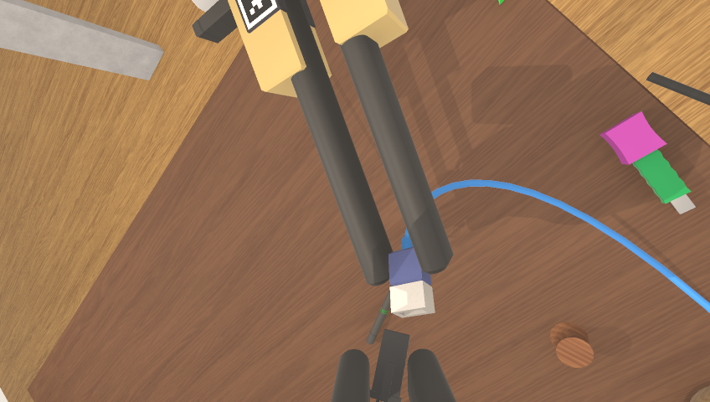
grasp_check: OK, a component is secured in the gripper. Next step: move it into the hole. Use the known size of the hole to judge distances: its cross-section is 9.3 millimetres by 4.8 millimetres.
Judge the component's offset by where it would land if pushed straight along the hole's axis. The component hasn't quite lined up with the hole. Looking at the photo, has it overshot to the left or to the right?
It has overshot to the left.
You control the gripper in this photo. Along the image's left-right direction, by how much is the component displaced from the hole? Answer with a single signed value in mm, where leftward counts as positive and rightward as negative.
+6.0 mm
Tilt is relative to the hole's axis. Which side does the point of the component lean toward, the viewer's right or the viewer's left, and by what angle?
The viewer's right, 15°
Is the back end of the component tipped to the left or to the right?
left
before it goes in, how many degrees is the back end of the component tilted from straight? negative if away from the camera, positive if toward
-7°
